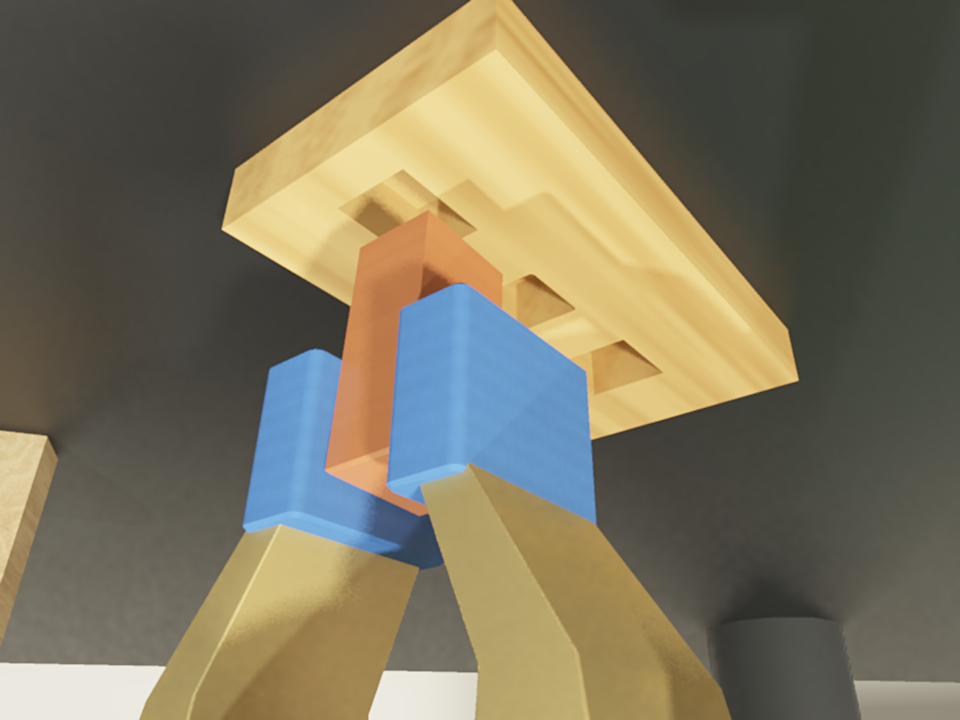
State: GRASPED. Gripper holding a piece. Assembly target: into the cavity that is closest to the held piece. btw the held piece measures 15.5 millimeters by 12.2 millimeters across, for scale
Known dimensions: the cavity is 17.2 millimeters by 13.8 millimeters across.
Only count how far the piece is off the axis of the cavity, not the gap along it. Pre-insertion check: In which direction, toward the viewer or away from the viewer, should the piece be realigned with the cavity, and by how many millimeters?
Away from the viewer, 10 mm
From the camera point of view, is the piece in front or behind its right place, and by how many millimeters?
In front, 10 mm
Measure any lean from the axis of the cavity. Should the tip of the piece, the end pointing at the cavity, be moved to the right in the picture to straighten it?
No
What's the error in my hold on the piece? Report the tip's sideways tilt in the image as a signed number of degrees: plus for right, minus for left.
1.6°
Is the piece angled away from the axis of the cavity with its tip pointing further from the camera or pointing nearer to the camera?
Further
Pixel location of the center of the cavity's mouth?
(408, 219)
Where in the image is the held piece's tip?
(432, 258)
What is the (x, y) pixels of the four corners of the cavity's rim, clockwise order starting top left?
(337, 208), (402, 168), (478, 230), (414, 262)
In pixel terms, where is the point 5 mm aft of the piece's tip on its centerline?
(430, 287)
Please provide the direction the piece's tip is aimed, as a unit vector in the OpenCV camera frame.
[0.03, -0.84, 0.55]
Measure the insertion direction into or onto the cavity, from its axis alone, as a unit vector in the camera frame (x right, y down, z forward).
[0.01, -0.87, 0.50]
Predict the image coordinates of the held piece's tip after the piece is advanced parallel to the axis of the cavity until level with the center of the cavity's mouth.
(437, 178)
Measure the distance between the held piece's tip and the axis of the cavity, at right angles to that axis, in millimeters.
10
